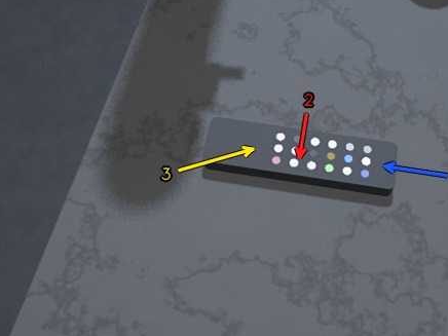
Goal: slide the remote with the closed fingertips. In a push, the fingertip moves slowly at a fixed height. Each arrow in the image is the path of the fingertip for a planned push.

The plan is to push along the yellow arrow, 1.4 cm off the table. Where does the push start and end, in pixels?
From (179, 170) to (252, 149)

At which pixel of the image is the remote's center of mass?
(299, 155)

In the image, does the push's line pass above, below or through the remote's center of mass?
Above it

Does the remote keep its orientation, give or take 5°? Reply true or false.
false
